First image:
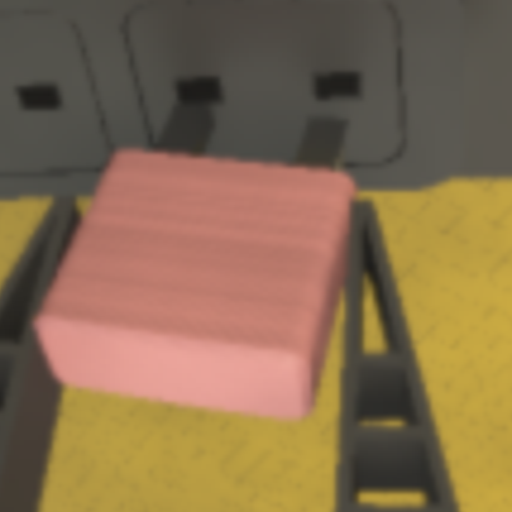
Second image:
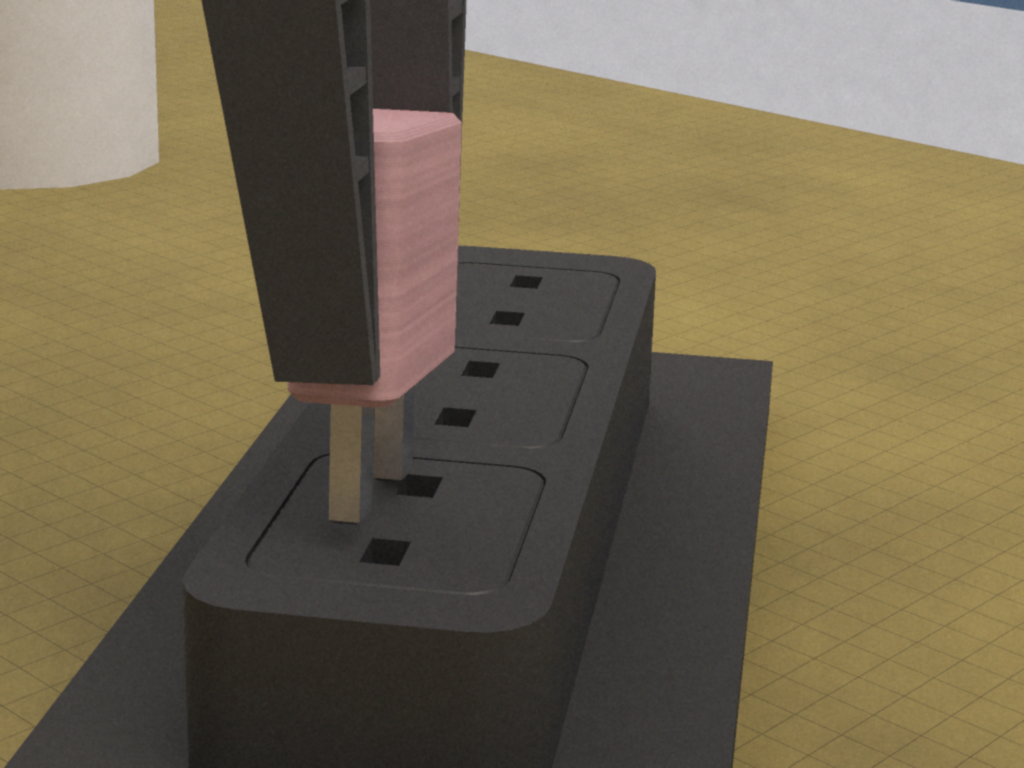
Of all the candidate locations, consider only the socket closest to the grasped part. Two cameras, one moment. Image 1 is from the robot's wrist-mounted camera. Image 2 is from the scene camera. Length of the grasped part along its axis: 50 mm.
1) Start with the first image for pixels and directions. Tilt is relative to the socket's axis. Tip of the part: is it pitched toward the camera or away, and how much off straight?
Toward, 3°
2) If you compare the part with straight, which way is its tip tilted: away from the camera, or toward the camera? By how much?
Toward the camera, 3 degrees
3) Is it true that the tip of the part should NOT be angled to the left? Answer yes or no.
no
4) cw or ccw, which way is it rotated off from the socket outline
cw
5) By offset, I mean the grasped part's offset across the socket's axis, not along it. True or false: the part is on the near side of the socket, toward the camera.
False
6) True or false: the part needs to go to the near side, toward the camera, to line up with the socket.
True
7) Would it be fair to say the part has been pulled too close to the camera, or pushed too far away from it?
pushed
